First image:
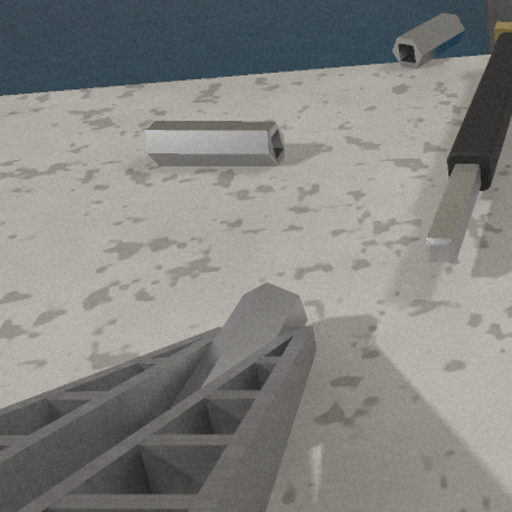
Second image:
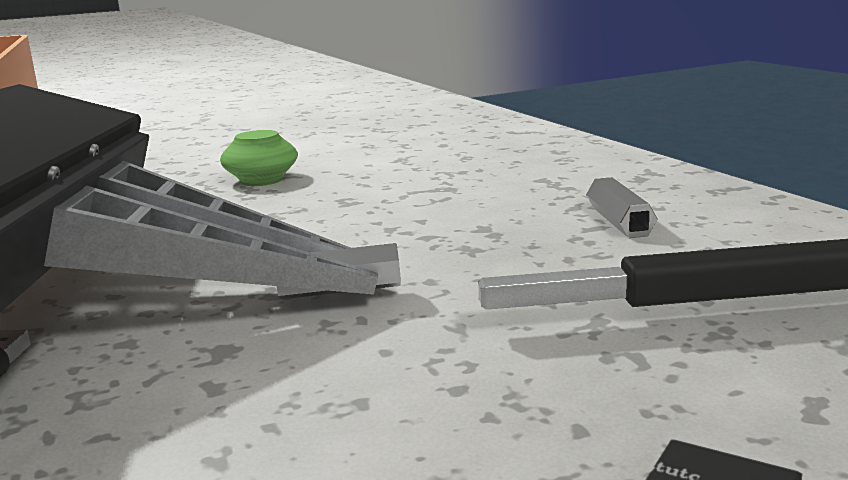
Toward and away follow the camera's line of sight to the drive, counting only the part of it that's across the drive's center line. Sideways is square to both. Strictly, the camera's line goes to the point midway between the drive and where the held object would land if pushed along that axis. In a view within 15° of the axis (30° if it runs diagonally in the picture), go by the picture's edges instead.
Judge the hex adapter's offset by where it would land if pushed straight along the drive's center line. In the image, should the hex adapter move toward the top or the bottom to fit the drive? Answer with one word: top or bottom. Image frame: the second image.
bottom
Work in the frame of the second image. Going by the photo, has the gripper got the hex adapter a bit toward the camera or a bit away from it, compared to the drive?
A bit away from the camera, 27.9 mm.
